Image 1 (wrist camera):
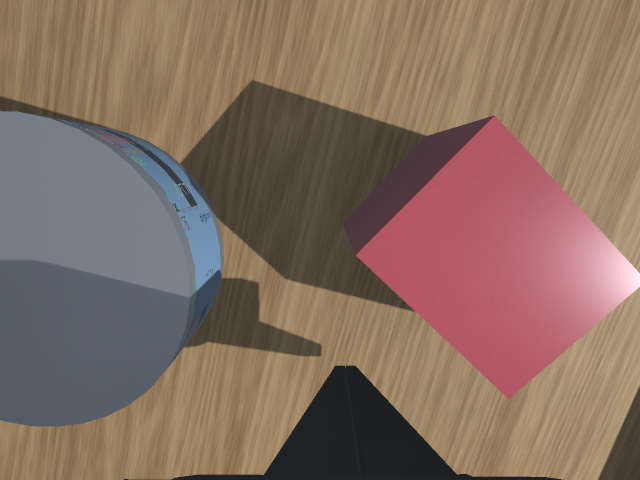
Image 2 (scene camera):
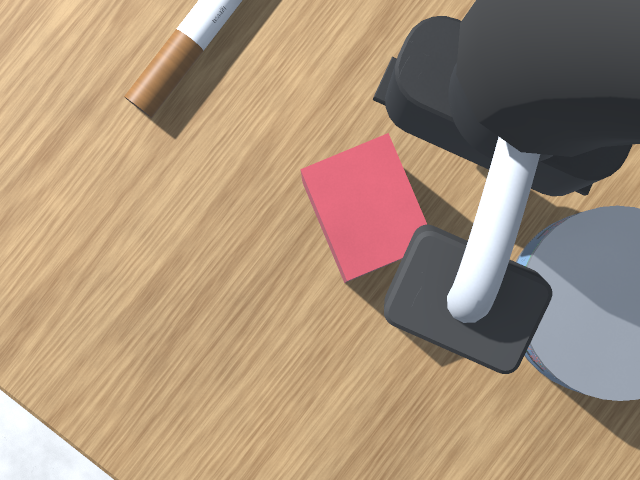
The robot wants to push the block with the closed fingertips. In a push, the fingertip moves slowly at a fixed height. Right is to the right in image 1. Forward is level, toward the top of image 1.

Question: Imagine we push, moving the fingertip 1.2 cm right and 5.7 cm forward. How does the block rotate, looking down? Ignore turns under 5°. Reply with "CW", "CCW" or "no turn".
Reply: CW
